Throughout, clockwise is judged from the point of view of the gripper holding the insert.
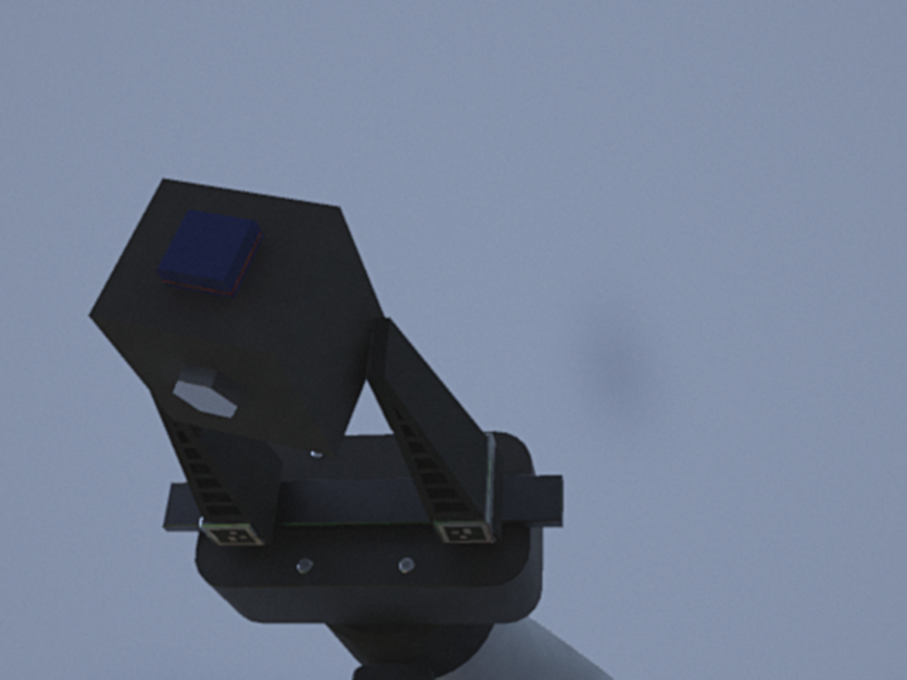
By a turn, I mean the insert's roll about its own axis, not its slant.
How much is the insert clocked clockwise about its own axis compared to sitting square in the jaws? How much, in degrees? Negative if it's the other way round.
-15
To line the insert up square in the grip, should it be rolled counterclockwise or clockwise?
clockwise
